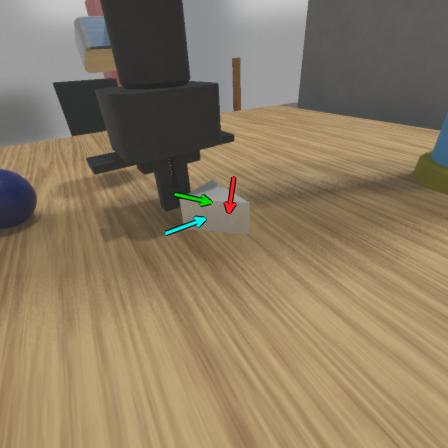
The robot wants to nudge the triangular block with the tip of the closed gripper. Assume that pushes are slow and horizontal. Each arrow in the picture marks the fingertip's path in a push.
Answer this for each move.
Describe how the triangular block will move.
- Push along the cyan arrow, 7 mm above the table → It slides, and turns clockwise by about 30° (seen from above).
